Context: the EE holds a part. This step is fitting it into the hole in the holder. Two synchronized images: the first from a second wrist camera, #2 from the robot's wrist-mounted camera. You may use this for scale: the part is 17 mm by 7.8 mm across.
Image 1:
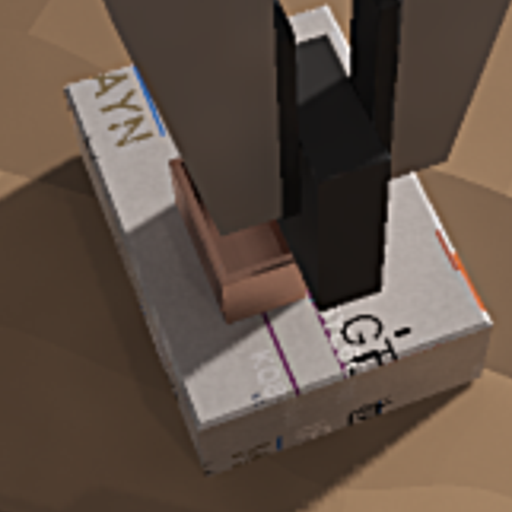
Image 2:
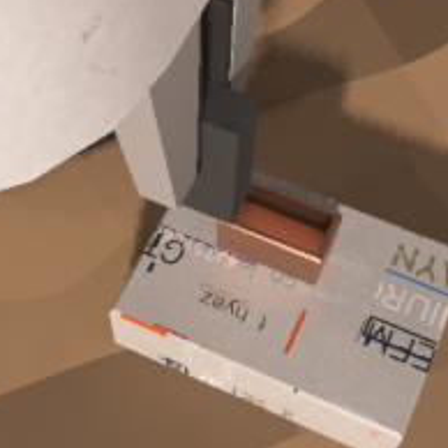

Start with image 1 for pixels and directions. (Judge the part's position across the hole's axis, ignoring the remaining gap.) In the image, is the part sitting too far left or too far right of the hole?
Right
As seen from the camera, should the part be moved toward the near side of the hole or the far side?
far
